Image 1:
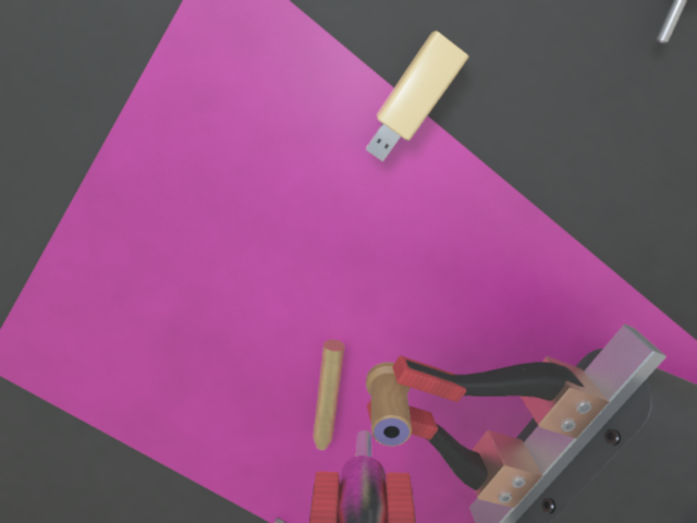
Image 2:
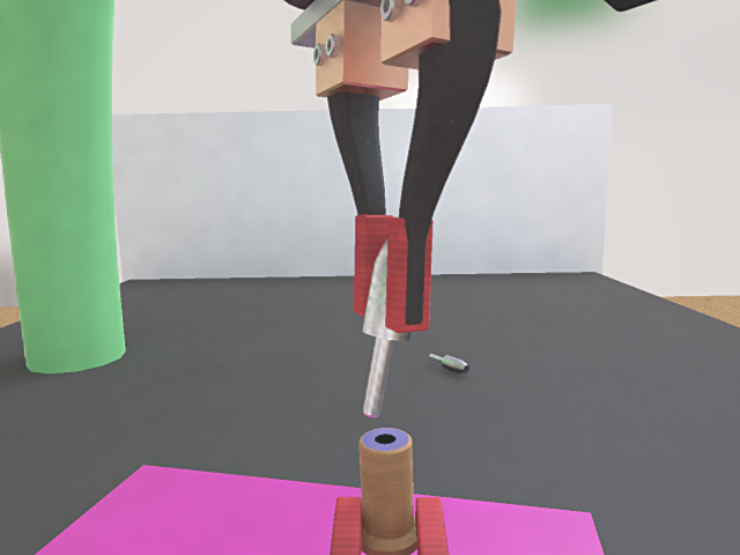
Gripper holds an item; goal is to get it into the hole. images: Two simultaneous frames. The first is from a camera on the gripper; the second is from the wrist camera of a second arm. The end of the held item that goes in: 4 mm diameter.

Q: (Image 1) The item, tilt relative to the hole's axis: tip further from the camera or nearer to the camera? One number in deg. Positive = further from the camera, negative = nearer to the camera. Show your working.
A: If it were straight, the item would be seen about 44° from end-on
It's seen about 29° from end-on
Its tail end leans 44 - 29 = 15° nearer to the camera, so its tip points further from the camera
=> +15
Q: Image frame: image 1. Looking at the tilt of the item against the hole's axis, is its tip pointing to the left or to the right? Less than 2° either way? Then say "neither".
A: neither
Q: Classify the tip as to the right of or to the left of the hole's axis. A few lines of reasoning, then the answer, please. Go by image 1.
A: Tip at (364, 436), hole at (391, 432)
Gap along the axis ≈ 2.1 mm
Pushed straight in, it lands at (364, 430)
Its miss has a component of 27.4 px to the left
Scale that way ≈ 3.66 px/mm
Offset = 27.4 / 3.66 = 7.5 mm
=> left
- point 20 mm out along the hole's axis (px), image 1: (395, 493)
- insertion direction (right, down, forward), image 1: [0.03, -0.40, 0.91]
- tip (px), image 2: (370, 415)
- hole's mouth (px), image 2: (385, 439)
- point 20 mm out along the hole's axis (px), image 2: (382, 345)
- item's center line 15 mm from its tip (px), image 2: (383, 348)
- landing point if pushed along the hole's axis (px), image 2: (371, 424)
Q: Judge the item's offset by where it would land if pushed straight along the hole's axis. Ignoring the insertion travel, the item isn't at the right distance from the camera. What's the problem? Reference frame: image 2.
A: It's too far from the camera.
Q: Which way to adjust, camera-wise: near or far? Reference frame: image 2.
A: Near.
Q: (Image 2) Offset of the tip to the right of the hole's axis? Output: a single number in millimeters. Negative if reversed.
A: -2.9
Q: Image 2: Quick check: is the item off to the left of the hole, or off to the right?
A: It's off to the left.
